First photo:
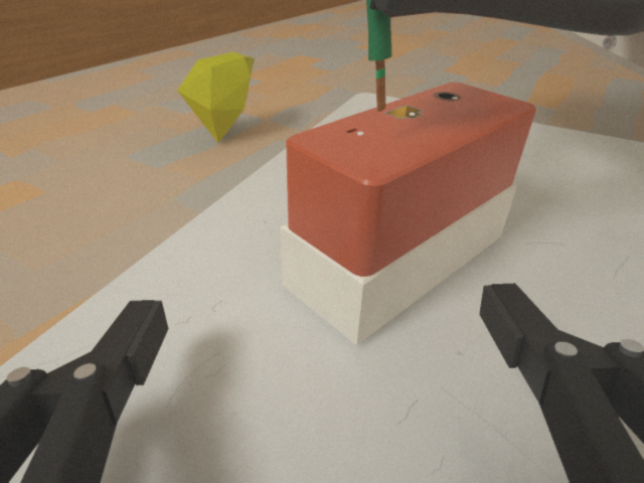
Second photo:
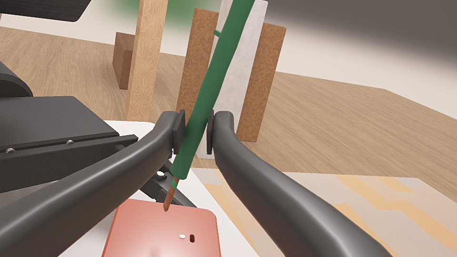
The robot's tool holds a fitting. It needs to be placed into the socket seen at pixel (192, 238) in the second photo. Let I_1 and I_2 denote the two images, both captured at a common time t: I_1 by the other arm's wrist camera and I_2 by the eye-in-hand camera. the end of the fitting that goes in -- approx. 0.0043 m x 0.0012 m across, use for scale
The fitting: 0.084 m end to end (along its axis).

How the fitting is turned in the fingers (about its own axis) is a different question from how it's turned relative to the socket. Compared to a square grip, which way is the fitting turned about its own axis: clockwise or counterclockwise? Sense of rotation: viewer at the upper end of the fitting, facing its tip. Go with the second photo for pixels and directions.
Counterclockwise
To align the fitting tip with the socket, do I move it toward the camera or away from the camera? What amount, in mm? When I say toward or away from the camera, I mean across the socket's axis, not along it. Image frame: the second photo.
Away, 0.7 mm
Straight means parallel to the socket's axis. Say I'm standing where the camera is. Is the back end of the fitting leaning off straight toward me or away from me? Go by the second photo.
Away
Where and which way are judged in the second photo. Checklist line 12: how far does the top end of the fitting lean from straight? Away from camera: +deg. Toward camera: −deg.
2°
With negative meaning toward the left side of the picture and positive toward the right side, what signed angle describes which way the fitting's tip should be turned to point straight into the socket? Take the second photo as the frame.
+8°
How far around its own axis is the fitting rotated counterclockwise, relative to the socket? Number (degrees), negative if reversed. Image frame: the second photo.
12
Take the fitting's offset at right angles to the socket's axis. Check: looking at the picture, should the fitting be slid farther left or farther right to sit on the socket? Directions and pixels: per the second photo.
Farther right
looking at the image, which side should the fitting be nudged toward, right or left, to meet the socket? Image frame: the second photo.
right
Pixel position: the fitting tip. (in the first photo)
[381, 110]
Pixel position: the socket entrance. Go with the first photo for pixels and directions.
[352, 130]
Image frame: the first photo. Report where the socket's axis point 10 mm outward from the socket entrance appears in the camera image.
[354, 100]
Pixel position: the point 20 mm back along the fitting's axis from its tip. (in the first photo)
[379, 37]
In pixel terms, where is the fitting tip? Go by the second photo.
[165, 208]
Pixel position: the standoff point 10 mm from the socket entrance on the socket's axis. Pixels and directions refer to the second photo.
[197, 215]
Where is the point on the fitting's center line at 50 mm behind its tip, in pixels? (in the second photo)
[214, 77]
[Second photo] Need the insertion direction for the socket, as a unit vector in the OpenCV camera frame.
[-0.22, 0.92, 0.32]
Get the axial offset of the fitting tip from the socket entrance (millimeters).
10.5 mm
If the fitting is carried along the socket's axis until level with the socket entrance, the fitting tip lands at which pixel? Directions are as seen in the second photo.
[160, 233]
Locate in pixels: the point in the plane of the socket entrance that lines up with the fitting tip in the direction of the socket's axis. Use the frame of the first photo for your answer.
[377, 142]
